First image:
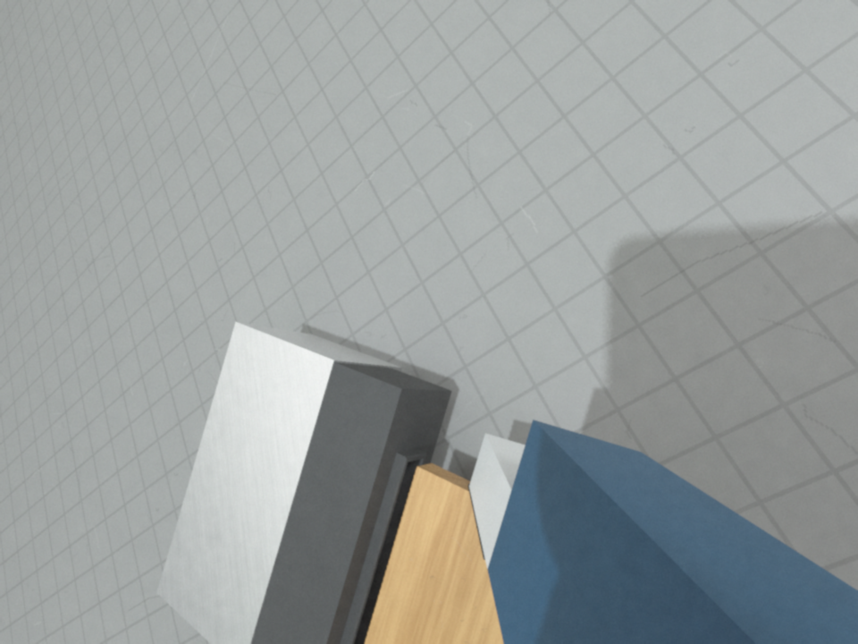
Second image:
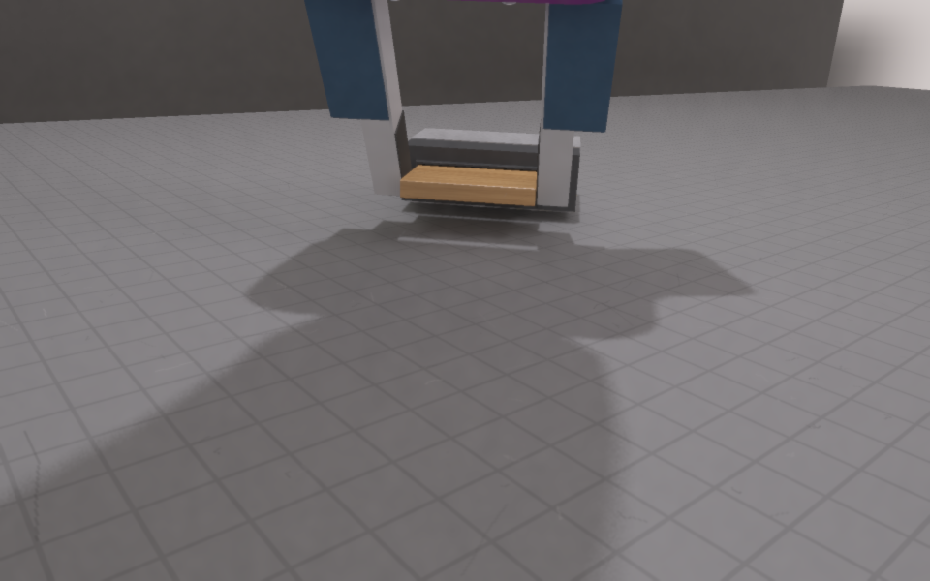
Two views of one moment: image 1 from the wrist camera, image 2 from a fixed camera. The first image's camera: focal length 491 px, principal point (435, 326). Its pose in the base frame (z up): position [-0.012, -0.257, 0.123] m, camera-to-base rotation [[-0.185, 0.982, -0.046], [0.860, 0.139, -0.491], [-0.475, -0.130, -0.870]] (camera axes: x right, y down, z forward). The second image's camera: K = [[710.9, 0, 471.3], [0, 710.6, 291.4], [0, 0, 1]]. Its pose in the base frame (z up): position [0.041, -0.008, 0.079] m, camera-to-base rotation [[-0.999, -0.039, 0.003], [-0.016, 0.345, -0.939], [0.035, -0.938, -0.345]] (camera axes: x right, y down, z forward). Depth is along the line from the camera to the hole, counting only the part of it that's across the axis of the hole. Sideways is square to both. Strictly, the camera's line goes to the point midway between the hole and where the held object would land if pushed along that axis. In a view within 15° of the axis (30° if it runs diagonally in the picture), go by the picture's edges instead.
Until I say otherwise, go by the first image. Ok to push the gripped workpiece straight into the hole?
Yes. It's lined up and straight, so push it straight in.
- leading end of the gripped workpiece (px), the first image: (392, 571)
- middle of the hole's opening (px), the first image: (384, 567)
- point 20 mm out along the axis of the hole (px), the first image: (455, 612)
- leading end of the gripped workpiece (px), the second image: (478, 176)
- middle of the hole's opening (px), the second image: (478, 175)
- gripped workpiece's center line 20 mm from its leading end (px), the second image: (472, 185)
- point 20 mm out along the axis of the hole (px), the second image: (472, 184)
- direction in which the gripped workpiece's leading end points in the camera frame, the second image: [0.13, -0.33, 0.93]
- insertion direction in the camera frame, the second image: [0.13, -0.34, 0.93]
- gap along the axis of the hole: 2.4 mm
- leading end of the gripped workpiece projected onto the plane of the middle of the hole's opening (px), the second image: (478, 175)
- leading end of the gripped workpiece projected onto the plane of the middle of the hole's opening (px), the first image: (384, 566)
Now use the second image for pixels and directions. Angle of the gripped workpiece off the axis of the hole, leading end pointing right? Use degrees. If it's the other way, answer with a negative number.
0.0
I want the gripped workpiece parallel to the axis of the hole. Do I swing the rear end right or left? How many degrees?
0.0°
